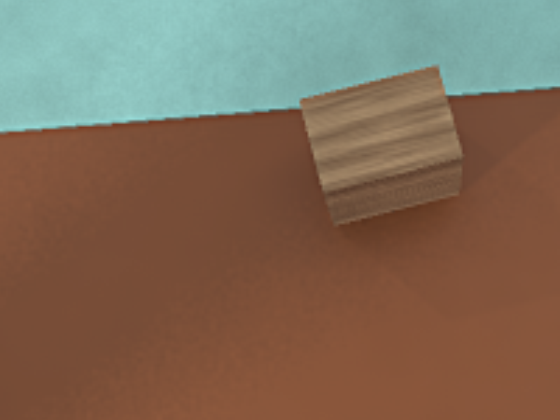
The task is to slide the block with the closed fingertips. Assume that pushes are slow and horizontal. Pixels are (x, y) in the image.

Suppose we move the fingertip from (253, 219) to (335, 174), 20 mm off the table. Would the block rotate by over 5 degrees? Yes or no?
No
